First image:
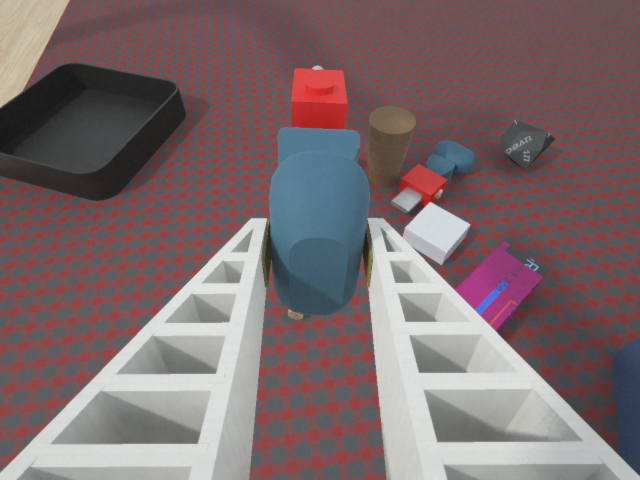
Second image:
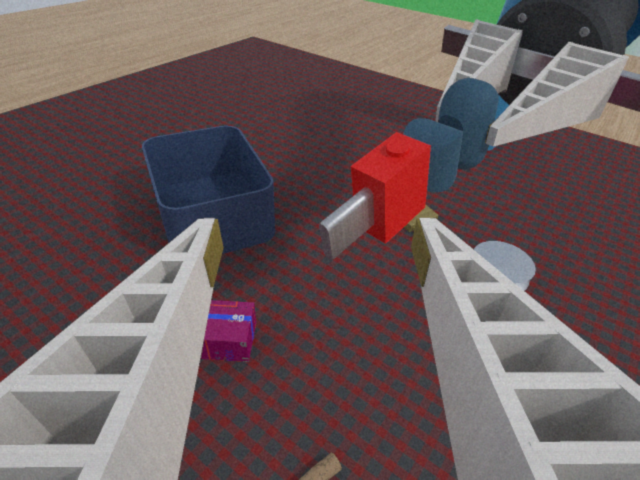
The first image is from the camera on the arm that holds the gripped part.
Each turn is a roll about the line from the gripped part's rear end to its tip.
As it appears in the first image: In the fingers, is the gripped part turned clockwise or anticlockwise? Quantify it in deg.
3° clockwise
